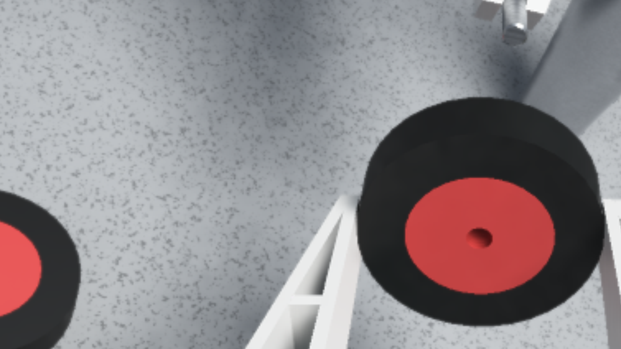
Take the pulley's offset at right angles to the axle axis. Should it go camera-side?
Yes.
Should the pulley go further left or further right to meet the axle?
right
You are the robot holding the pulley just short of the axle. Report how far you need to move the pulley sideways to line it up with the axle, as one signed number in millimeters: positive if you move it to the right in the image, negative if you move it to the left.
+5.3 mm
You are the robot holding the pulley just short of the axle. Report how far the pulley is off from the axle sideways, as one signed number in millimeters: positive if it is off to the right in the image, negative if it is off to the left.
-5.3 mm
